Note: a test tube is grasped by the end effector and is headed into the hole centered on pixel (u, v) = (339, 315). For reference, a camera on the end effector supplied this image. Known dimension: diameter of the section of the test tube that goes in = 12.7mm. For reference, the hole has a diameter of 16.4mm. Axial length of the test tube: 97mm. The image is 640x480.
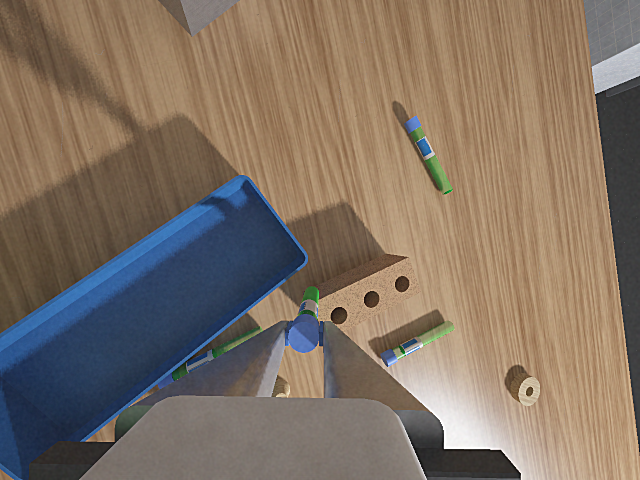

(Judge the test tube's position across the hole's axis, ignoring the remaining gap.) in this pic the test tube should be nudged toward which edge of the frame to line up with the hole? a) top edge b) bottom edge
b

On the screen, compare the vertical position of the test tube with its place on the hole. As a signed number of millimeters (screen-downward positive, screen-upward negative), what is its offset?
-23.0 mm

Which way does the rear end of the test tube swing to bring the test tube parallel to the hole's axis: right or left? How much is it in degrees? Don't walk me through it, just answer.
right, 15°

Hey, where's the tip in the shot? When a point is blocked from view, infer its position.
(311, 293)

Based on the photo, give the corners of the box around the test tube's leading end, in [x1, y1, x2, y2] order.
[305, 286, 318, 299]

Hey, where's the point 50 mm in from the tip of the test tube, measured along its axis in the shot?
(308, 309)

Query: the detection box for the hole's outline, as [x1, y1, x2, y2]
[330, 306, 347, 324]

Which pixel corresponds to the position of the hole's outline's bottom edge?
(339, 324)

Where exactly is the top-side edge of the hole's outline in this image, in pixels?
(339, 306)

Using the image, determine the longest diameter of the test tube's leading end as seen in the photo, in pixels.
13 px

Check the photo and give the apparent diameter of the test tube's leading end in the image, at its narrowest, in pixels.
13 px

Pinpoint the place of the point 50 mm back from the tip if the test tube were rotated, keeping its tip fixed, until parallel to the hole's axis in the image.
(328, 310)

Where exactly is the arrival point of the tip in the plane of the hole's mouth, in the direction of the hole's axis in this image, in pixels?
(311, 292)
